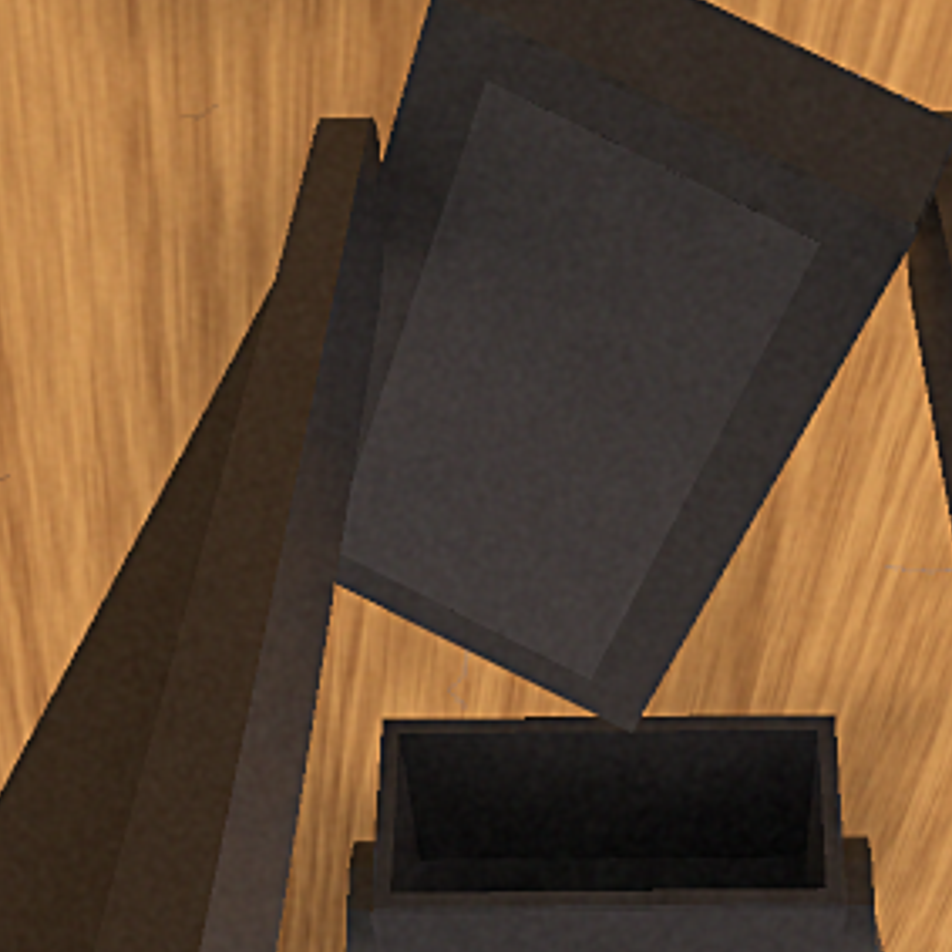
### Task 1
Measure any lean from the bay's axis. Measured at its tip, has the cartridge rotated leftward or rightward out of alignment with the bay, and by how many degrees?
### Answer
Leftward, 15°
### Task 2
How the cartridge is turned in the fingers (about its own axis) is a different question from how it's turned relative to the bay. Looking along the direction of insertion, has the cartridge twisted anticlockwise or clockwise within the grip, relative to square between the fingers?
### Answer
clockwise
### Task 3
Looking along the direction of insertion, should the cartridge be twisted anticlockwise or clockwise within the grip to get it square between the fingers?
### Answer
anticlockwise
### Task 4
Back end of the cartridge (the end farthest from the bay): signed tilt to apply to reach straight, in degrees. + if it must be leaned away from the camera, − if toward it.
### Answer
2°
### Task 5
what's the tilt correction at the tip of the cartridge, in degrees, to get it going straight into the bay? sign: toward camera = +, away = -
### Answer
+2°
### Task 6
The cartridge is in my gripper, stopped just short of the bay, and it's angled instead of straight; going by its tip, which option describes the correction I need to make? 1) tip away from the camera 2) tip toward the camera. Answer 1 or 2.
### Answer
2
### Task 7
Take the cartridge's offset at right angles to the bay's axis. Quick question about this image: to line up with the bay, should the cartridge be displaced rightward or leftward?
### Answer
It should be displaced rightward.
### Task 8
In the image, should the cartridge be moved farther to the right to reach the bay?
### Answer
Yes
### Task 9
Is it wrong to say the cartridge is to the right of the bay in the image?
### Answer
Yes
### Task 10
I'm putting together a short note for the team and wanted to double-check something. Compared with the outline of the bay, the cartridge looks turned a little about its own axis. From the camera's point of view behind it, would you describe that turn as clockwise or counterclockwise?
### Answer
Clockwise
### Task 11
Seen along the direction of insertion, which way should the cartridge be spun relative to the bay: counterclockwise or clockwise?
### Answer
It should be spun counterclockwise.
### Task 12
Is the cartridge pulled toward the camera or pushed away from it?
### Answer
pushed
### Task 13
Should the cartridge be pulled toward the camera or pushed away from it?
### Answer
pulled
